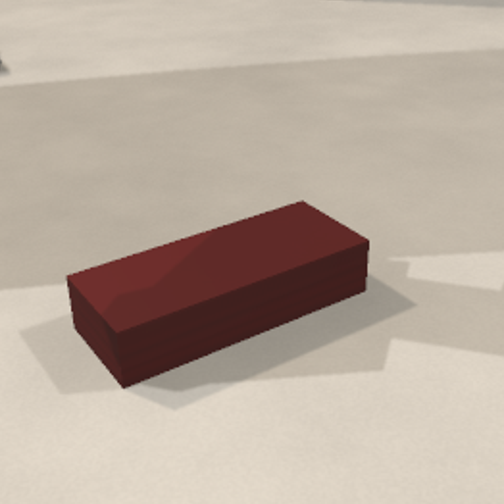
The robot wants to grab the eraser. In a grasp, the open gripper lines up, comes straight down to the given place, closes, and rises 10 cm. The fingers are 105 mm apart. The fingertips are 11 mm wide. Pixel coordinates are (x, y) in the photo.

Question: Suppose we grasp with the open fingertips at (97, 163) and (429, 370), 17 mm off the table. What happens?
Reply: The fingers miss it, and close on air.
